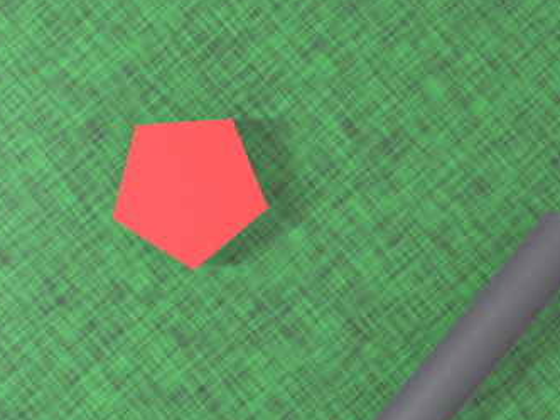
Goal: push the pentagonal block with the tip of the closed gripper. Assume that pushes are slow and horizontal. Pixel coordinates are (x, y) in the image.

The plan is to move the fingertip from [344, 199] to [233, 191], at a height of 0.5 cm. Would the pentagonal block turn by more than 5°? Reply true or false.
false
